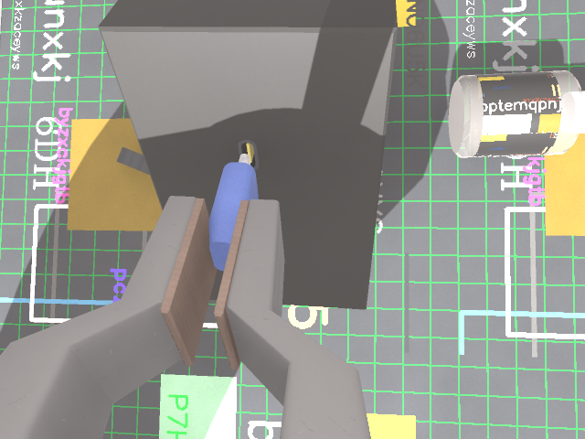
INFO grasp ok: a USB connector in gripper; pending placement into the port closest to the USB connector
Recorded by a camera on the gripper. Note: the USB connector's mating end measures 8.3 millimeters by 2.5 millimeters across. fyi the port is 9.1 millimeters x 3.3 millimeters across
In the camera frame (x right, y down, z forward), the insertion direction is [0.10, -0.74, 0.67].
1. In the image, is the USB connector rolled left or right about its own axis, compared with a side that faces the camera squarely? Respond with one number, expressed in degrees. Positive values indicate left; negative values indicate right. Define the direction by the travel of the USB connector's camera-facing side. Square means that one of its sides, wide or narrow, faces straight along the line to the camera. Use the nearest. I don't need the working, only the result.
17
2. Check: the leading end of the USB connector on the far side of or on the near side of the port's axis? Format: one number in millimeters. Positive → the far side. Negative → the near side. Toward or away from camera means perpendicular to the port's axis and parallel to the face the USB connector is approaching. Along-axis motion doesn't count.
0.0
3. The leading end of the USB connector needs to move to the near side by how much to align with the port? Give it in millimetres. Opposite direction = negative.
0.0
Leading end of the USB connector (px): x=246, y=164
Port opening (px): x=248, y=155
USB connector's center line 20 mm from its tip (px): x=233, y=220
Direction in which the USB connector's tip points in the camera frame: [0.10, -0.74, 0.67]
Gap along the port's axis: 3.8 mm
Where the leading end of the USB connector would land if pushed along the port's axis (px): x=248, y=155
